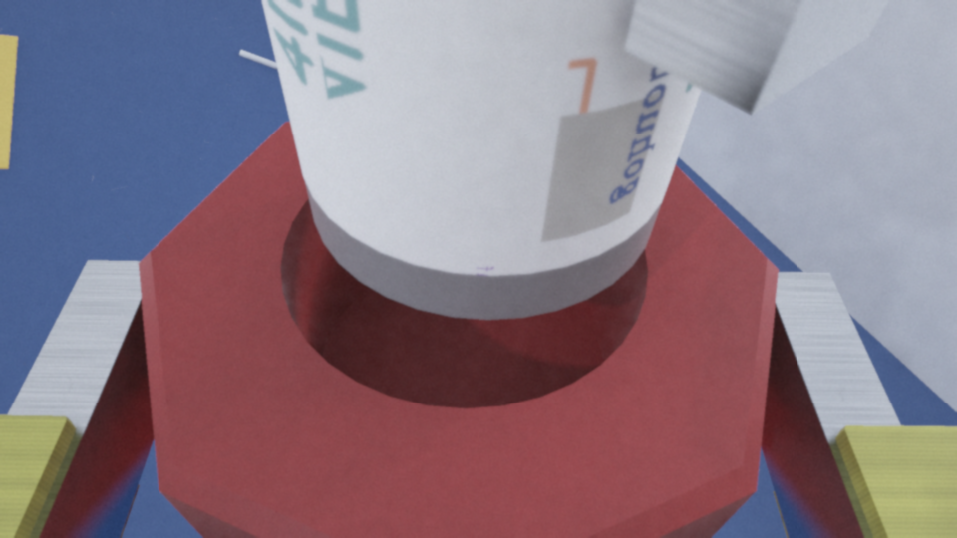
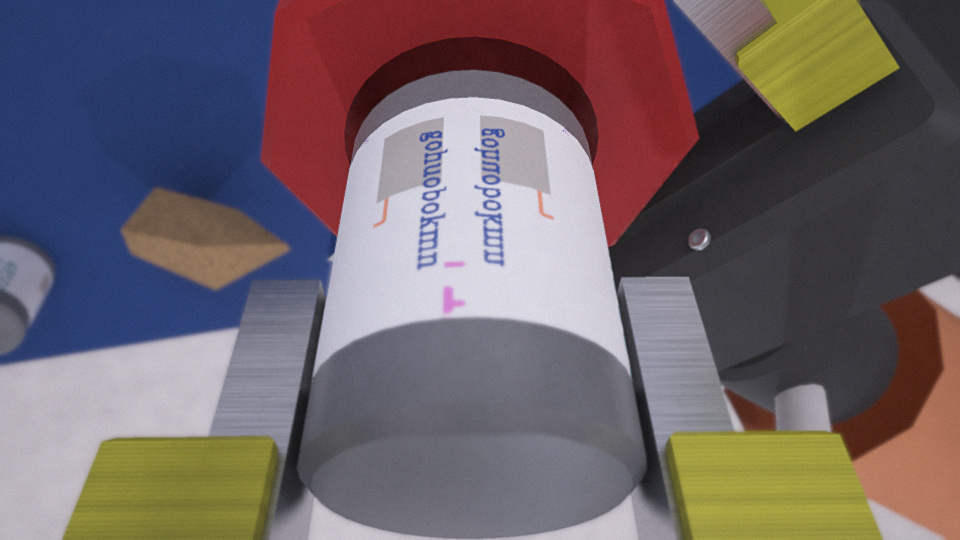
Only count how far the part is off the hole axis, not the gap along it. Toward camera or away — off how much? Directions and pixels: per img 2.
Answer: 3.1 mm toward the camera.
